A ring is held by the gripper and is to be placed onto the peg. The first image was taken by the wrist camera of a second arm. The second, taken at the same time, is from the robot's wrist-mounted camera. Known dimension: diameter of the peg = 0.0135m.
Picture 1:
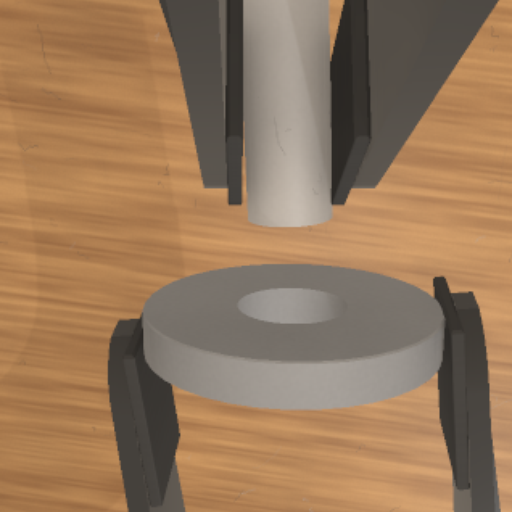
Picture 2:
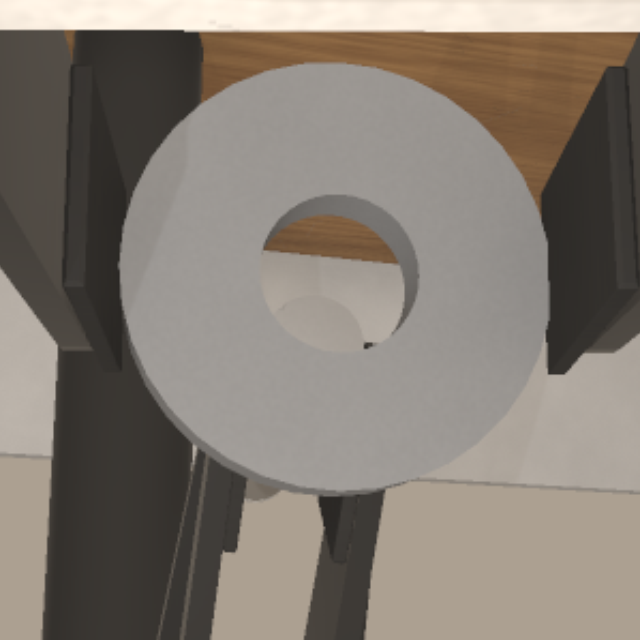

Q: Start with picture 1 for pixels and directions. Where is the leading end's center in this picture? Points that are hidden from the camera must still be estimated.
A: [292, 304]
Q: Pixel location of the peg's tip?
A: [290, 217]
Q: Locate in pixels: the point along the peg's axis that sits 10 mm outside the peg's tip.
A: [292, 277]
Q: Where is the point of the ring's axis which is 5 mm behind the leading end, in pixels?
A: [292, 332]
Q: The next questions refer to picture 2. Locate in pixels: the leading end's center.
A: [329, 289]
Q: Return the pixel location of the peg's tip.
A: [313, 344]
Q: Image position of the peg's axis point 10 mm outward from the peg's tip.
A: [322, 327]
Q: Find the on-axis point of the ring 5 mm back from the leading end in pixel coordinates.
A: [336, 278]
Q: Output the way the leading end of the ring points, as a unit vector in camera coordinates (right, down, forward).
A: [-0.11, 0.10, 0.99]
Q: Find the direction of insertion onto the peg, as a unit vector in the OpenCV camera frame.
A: [-0.07, 0.10, 0.99]
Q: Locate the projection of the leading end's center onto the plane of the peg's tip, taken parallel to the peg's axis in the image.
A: [315, 320]
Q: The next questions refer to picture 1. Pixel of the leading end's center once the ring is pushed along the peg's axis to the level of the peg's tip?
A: [289, 212]
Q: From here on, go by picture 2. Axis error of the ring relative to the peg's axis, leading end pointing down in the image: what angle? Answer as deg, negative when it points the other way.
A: 0
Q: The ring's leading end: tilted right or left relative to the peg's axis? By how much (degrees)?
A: 3° left
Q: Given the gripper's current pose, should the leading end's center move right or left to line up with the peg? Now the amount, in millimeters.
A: 0.2 mm left
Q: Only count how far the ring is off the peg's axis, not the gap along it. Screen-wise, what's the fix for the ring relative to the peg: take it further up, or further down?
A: Take it further down on the screen.
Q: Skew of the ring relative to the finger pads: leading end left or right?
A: Left
